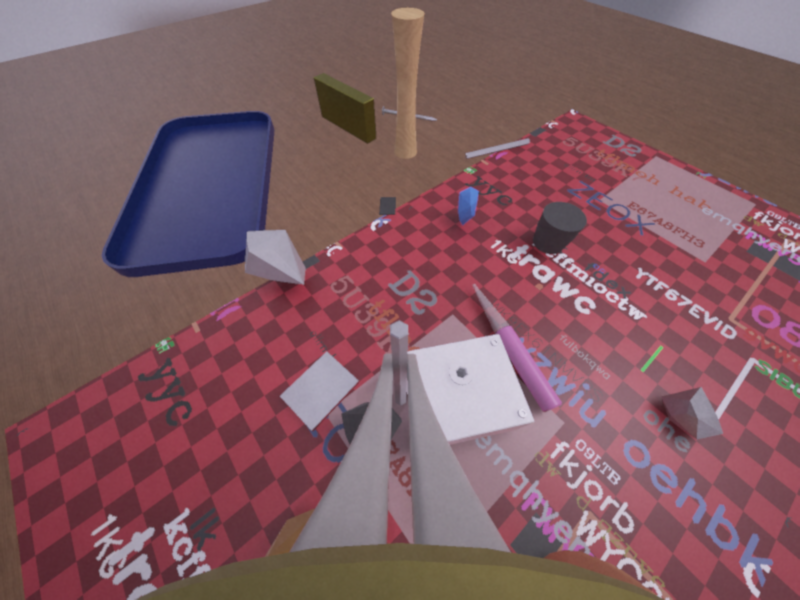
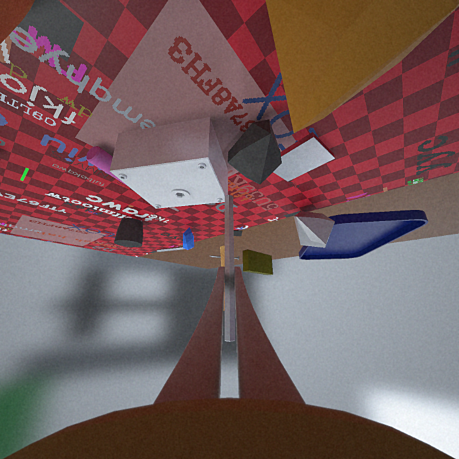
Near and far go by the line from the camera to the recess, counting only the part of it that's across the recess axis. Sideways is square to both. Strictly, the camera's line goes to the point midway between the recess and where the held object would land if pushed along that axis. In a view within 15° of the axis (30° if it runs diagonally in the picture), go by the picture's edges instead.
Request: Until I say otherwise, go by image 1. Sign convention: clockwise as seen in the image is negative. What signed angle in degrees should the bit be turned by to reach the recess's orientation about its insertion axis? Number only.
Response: 11

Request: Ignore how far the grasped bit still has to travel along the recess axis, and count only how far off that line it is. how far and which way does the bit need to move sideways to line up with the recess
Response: 27.0 mm right

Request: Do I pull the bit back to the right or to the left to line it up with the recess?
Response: right

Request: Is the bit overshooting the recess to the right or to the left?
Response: left

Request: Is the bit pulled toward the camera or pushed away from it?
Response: pulled
